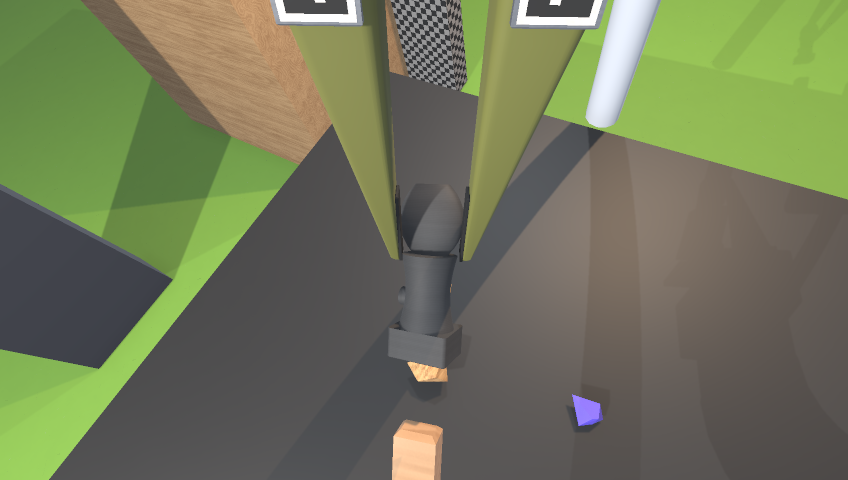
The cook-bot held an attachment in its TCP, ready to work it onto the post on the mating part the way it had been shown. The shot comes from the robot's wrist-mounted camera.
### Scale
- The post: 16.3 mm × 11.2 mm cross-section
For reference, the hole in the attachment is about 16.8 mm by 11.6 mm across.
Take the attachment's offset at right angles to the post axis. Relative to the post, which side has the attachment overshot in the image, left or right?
Right
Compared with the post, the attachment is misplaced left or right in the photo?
Right
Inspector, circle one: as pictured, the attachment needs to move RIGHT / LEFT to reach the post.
Left
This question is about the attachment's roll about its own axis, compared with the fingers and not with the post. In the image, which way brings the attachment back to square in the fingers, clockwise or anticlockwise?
anticlockwise
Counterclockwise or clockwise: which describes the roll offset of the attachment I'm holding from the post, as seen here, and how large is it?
Clockwise, 8.4°.
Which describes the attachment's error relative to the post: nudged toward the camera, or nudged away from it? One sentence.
It's nudged away from the camera.
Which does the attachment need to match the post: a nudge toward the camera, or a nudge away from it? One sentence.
It needs a nudge toward the camera.
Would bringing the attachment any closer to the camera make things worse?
No
